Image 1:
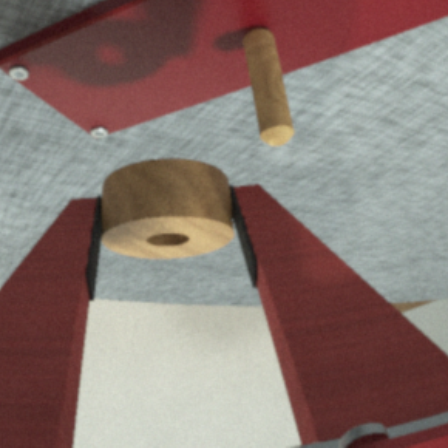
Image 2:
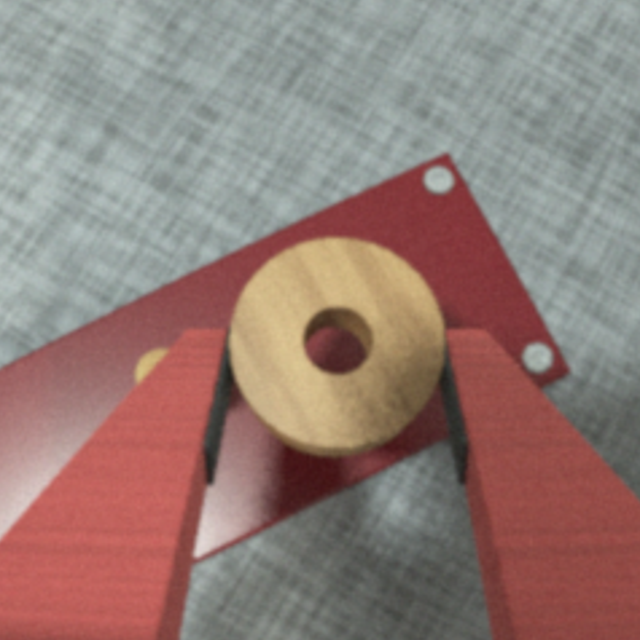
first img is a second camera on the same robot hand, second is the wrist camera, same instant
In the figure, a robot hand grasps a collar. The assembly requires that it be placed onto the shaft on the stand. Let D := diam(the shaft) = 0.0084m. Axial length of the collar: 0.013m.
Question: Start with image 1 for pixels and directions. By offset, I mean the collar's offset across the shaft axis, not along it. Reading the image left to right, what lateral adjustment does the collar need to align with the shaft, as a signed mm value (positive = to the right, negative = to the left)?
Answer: +27.5 mm
